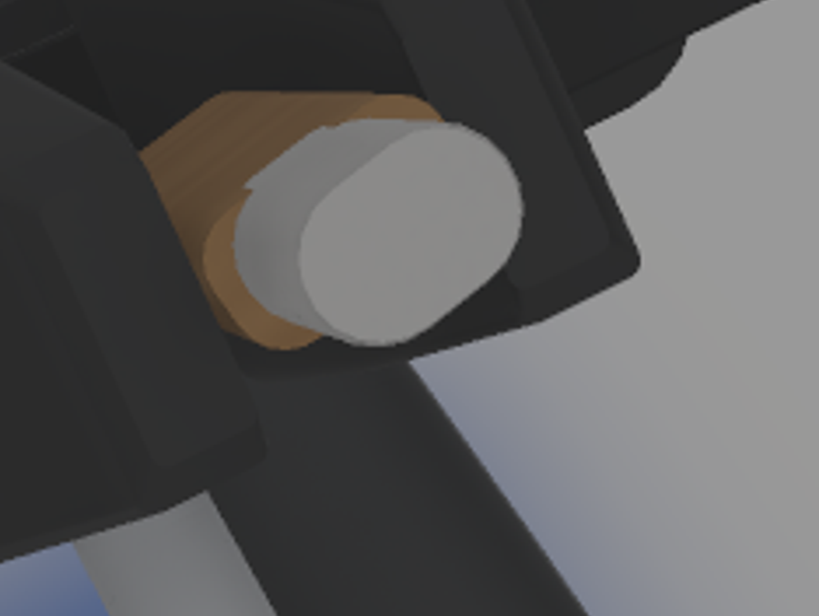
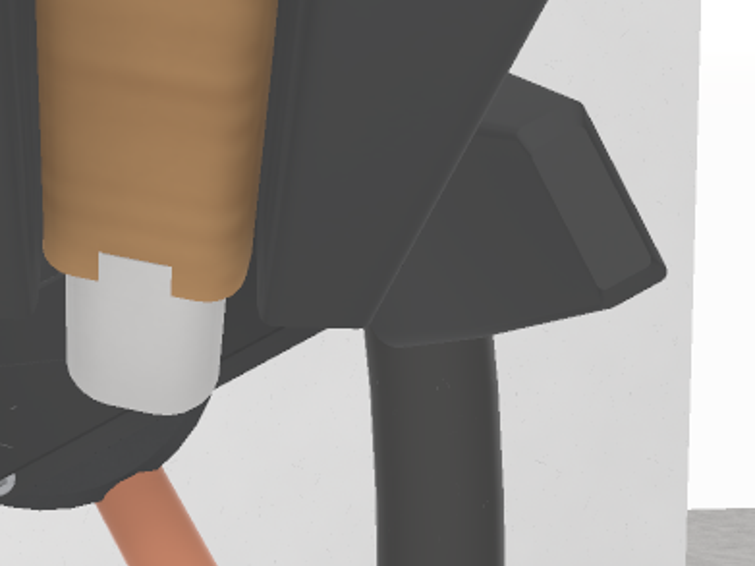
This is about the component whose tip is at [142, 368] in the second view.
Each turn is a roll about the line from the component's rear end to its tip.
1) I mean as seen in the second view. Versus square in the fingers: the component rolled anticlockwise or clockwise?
Clockwise
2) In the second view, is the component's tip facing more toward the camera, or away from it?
Away
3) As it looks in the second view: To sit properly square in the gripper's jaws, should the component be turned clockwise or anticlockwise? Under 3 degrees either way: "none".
Anticlockwise
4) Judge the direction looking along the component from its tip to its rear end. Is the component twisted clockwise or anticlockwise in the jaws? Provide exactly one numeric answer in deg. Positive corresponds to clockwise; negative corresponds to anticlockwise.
-12.0
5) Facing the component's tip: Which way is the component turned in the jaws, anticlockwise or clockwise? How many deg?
Anticlockwise, 12.0 degrees
